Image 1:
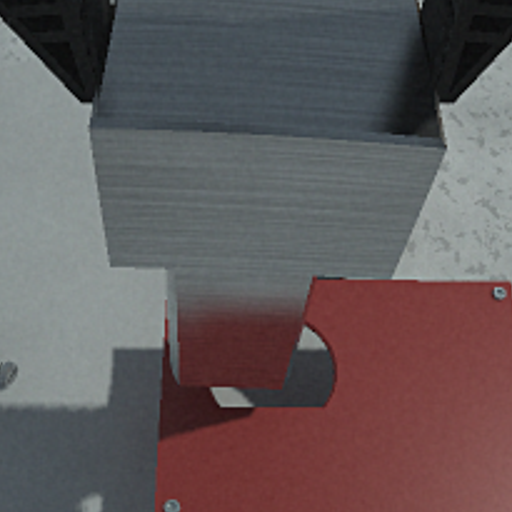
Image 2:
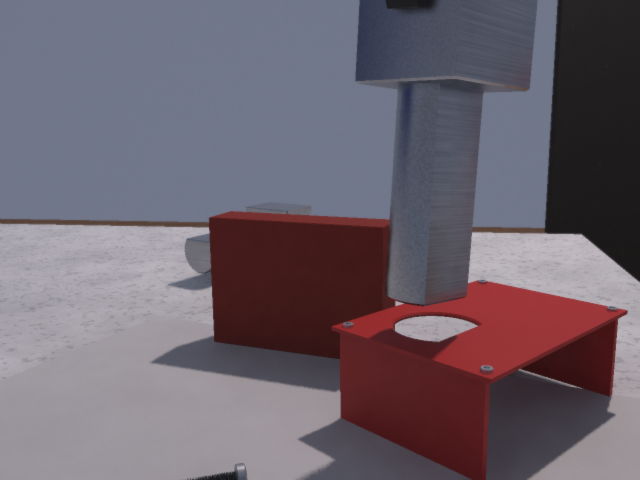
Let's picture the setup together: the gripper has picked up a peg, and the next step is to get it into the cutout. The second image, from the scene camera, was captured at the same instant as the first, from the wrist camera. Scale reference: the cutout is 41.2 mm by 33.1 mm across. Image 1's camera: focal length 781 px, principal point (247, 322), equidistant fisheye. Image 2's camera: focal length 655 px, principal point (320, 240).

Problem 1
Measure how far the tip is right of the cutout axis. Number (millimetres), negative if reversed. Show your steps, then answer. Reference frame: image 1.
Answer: Tip at (231, 356), cutout at (271, 369)
Gap along the axis ≈ 16.8 mm
Pushed straight in, it lands at (233, 378)
Its miss has a component of 38.6 px left
Scale that way ≈ 3.08 px/mm
Offset = 38.6 / 3.08 = 12.5 mm
Answer: -12.5
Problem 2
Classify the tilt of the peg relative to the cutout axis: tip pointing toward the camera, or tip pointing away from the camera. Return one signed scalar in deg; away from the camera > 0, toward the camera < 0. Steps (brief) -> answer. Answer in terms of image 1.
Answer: If it were straight, the peg would be seen about 25° from end-on
It's seen about 25° from end-on
Its rear end leans 25 - 25 = 0°
Answer: 0
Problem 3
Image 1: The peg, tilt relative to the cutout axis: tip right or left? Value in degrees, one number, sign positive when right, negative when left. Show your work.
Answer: Tip at (231, 356)
50 mm back along its center line: (240, 271)
If it were straight, that would be at (224, 271)
The difference has a component of 16.1 px right
At about 4.03 px/mm, that's 16.1 / 4.03 = 4.0 mm
Its rear end leans asin(4.0 / 50) = 5° that way, so its tip points left
Answer: -5
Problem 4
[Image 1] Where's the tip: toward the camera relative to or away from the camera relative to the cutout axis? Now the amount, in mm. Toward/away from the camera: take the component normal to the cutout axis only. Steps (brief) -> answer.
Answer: Image 1: tip at (231, 356), cutout at (271, 369)
Image 2: tip at (426, 297), cutout at (437, 325)
Let g be the gap along the axis, d the offset away from image 1's camera, and s the offset to the right in image 1
s ≈ -12.5 mm
In image 1 it looks 3.6 mm out along the axis: 0.41 g + 0.91 d + 0.06 s = 3.6
In image 2 it looks 12.2 mm out along the axis: 0.95 g + 0.18 d + 0.26 s = 12.2
Solving: g = 16.8 mm, d = -2.8 mm
Answer: 2.8 mm toward
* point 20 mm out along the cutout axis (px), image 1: (272, 343)
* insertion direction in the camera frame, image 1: [0.01, 0.46, 0.89]
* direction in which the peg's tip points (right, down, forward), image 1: [-0.07, 0.46, 0.89]
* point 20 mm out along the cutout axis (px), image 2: (438, 284)
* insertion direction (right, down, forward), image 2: [0.01, 0.98, 0.19]
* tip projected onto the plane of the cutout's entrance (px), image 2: (425, 333)
